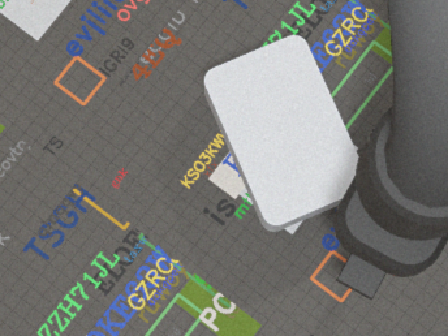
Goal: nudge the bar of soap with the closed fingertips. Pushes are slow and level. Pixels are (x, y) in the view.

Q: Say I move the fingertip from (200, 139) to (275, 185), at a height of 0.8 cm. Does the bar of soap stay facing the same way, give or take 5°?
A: No
